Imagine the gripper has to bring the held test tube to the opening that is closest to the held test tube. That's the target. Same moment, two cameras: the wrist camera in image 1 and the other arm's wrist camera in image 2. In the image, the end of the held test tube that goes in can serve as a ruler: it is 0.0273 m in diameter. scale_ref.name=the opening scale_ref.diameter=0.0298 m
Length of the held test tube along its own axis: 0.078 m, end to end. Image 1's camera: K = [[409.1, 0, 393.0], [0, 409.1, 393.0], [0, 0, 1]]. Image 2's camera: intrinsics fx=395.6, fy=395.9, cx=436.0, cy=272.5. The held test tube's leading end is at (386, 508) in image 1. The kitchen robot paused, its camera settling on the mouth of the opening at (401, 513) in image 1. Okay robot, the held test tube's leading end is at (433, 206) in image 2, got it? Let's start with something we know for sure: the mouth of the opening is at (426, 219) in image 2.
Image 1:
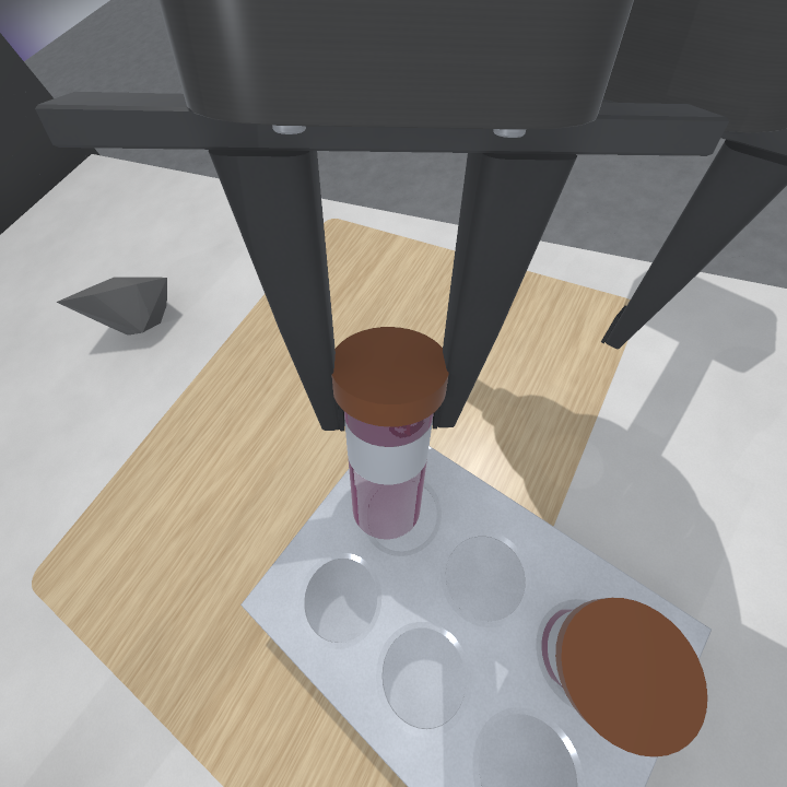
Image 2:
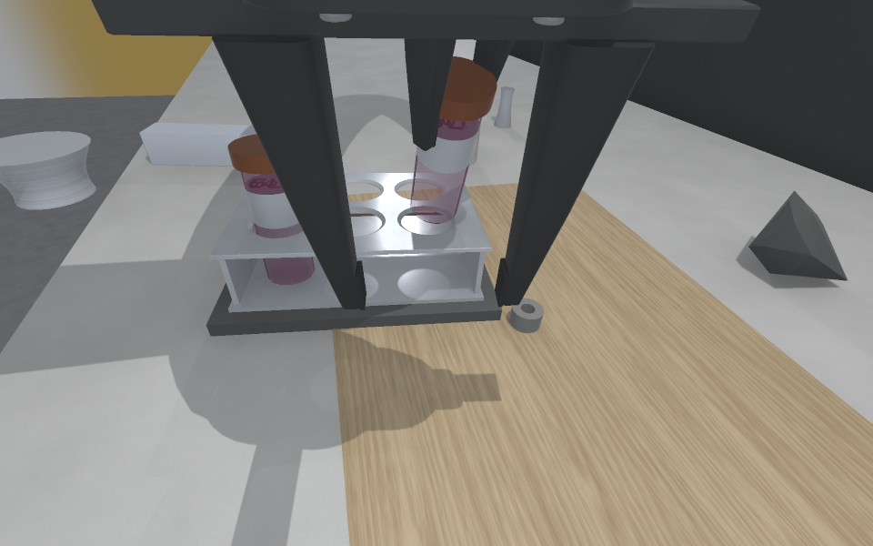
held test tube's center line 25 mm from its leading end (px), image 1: (387, 473)
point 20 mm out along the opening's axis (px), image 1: (393, 502)
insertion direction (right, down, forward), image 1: [0.17, 0.46, 0.87]
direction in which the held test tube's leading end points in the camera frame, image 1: [-0.02, 0.71, 0.70]
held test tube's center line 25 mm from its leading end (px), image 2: (440, 174)
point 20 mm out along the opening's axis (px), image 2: (427, 187)
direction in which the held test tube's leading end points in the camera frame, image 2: [-0.13, 0.53, 0.83]
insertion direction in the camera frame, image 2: [-0.05, 0.80, 0.60]
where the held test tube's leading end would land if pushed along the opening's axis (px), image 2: (433, 217)
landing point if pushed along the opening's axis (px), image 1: (389, 512)
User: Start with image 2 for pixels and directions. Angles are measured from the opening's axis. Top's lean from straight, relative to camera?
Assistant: 20° toward the camera.
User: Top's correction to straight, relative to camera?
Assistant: 20° away from the camera.
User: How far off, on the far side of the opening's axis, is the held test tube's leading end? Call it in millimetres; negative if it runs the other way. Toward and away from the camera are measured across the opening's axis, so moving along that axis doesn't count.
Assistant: 3
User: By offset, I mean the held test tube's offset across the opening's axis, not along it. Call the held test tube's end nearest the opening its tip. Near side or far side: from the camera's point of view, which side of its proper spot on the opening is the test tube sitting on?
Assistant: Far side
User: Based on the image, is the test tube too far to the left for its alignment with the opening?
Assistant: No
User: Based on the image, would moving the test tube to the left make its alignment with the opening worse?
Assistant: No
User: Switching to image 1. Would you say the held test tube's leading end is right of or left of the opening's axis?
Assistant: left
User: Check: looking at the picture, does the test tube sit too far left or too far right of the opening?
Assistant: Too far left
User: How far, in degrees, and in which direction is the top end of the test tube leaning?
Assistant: 10° to the right
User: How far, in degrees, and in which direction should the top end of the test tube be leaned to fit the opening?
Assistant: 10° to the left
